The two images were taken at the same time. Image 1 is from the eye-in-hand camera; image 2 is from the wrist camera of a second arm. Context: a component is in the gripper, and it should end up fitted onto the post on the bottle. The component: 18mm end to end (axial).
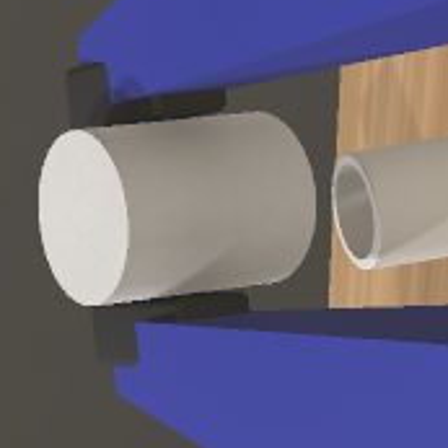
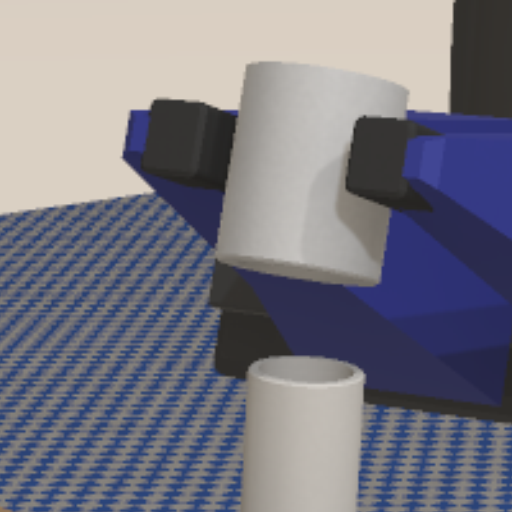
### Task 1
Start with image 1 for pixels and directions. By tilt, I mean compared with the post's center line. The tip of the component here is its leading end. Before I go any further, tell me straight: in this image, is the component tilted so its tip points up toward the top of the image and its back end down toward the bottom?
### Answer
No
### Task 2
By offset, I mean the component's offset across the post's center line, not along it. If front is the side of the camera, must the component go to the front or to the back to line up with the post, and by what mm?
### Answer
To the back, 2.1 mm.
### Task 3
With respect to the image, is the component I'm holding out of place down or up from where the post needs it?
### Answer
up
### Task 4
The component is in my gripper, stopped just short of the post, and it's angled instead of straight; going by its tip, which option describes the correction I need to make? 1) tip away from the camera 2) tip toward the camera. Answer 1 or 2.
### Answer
2
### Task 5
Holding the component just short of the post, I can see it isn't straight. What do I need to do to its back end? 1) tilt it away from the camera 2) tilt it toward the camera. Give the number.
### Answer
1
